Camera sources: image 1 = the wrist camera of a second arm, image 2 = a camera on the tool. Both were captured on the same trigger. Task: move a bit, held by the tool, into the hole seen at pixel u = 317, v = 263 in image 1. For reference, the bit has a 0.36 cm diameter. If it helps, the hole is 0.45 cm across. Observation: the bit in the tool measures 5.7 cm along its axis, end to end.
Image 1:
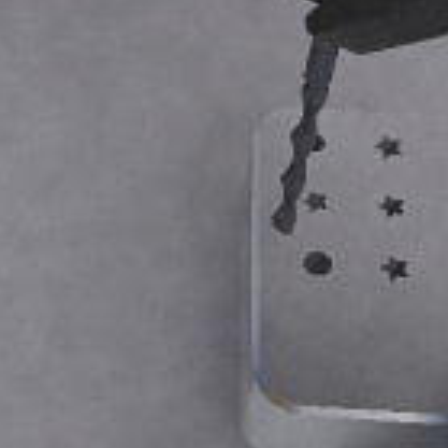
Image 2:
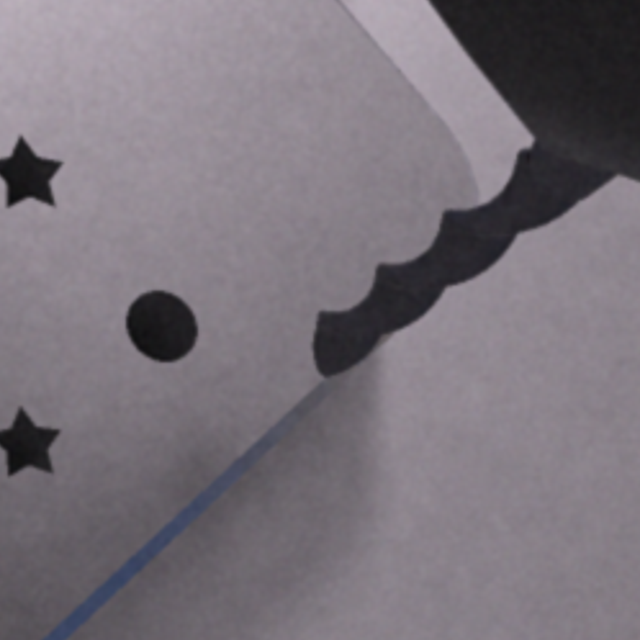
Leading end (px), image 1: (281, 227)
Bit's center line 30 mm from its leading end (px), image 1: (315, 86)
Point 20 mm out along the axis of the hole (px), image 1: (340, 186)
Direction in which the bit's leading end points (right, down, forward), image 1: [-0.02, 0.55, 0.84]
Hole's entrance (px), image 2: (162, 326)
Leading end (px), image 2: (326, 346)
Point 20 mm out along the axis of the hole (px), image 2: (284, 212)
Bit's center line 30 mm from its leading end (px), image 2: (548, 176)
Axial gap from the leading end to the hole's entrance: 11.0 mm
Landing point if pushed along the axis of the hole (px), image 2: (256, 400)
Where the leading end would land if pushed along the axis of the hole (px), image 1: (271, 268)

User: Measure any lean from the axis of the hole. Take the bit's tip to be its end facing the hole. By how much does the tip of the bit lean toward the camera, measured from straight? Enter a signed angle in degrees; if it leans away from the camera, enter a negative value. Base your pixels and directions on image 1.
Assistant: 3°

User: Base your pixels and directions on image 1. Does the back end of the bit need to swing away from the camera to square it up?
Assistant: No

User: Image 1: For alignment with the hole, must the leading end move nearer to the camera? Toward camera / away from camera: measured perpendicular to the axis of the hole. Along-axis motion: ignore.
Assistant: No

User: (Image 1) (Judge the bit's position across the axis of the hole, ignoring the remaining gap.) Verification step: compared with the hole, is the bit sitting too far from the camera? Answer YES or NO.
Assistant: NO

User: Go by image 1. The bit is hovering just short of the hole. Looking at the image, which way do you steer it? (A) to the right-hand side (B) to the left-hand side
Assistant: A

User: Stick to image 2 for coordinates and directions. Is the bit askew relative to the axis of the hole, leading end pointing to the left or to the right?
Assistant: Right

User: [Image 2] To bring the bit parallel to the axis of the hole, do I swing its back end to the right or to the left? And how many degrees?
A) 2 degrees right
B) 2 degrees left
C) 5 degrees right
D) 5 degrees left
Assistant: A
